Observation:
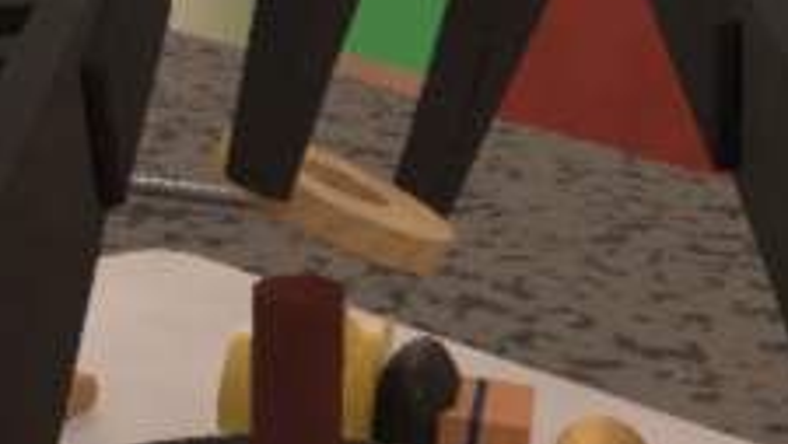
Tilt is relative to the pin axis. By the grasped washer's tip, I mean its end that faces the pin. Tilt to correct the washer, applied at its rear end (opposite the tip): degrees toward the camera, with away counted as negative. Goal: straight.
4.3°

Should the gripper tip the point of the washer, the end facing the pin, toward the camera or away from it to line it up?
Away from it

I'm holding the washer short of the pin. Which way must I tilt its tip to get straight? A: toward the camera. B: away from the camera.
B

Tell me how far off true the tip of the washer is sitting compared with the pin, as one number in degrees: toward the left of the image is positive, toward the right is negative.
23.8°

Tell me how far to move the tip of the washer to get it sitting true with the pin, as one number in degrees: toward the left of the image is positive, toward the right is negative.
-23.8°

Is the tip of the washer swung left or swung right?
It's swung left.

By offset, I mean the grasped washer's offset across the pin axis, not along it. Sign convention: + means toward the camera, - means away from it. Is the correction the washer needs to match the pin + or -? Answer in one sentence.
The correction is +.

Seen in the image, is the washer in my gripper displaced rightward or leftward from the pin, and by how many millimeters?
Rightward, 3.6 mm

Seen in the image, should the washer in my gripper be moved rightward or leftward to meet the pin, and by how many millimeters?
Leftward, 3.6 mm

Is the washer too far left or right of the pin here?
right
